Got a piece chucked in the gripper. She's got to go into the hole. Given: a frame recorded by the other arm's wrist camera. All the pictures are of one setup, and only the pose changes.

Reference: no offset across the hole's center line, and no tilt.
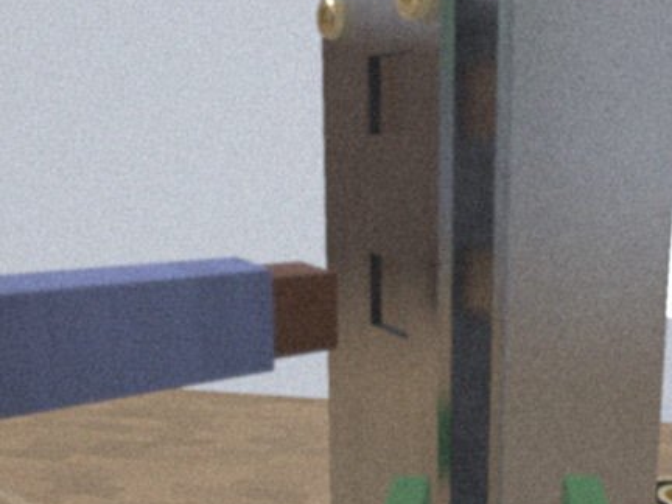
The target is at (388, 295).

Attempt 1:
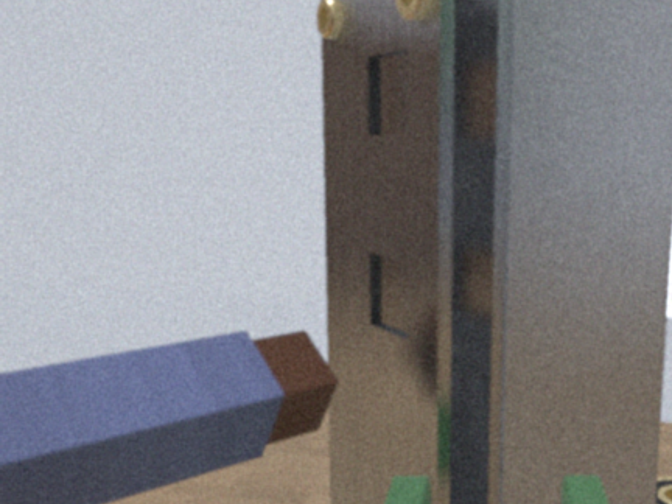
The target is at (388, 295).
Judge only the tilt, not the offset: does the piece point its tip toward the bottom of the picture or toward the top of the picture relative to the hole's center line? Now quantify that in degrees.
2.1° up
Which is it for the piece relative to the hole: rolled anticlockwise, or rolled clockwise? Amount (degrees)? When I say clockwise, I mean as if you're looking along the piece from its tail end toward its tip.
32.7° clockwise
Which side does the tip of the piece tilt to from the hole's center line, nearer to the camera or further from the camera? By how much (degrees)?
5.5° further
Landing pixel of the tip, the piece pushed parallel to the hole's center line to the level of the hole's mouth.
(372, 368)

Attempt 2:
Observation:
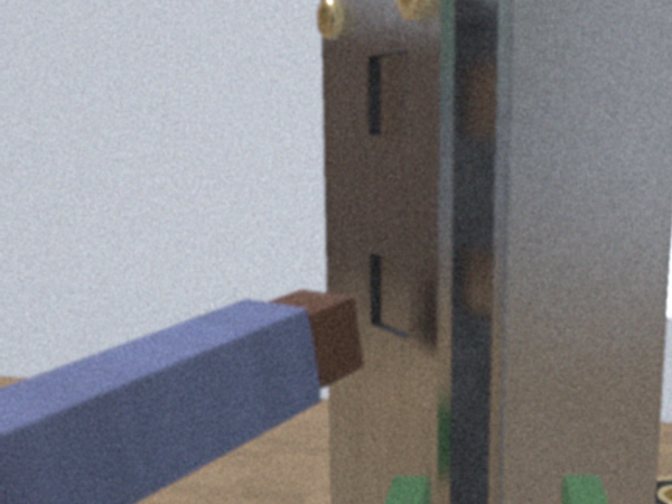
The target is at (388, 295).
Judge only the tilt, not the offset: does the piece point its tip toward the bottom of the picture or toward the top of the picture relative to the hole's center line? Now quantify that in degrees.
12.5° up
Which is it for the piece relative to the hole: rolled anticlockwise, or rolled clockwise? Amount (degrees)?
0.0°
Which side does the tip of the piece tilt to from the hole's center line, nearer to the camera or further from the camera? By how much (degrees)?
14.7° further
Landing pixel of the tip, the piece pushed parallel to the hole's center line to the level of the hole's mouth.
(380, 319)

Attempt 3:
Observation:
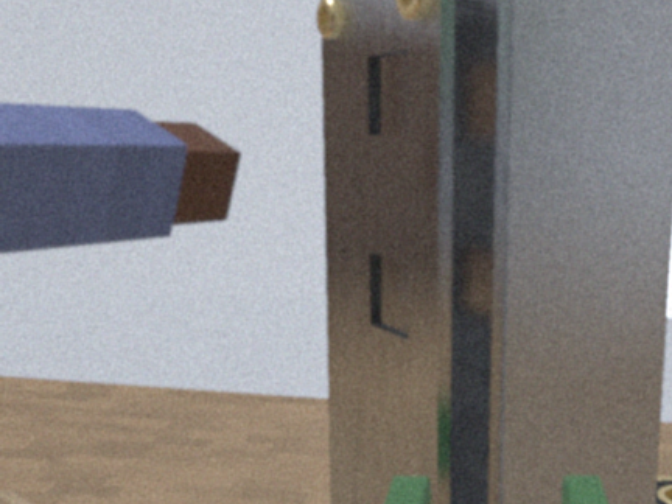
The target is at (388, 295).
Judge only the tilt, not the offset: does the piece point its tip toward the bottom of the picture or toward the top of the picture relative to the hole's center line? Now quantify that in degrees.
2.4° up
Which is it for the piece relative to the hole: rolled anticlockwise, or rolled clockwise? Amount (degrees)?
21.9° clockwise
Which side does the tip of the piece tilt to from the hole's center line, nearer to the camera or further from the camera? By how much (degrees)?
17.8° further
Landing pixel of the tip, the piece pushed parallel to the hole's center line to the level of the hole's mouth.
(337, 170)

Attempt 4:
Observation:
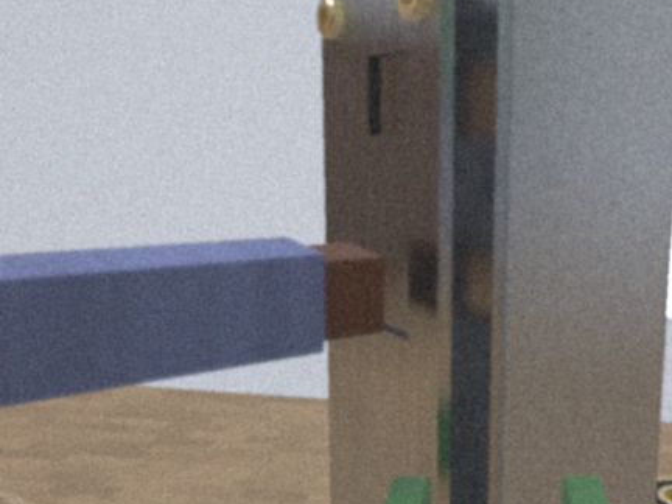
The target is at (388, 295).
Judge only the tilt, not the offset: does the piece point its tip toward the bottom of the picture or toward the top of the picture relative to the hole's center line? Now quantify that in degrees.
0.0°
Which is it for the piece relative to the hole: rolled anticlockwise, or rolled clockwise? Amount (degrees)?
3.8° clockwise
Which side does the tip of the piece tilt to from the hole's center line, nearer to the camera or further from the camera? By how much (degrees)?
0.0°
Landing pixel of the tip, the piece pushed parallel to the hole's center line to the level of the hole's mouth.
(396, 282)
